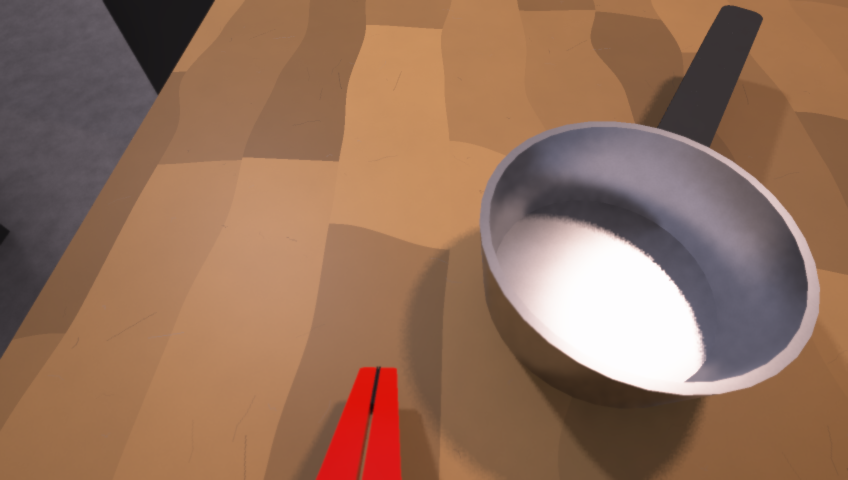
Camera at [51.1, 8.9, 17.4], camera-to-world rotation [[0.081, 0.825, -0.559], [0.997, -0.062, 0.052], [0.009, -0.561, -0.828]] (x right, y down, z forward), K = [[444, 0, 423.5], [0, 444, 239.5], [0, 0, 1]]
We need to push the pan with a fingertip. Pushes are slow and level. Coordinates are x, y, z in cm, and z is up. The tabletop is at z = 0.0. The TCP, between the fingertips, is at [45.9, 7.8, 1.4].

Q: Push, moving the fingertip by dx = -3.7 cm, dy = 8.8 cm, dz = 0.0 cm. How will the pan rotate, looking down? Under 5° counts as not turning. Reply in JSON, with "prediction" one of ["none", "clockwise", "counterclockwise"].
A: {"prediction": "none"}
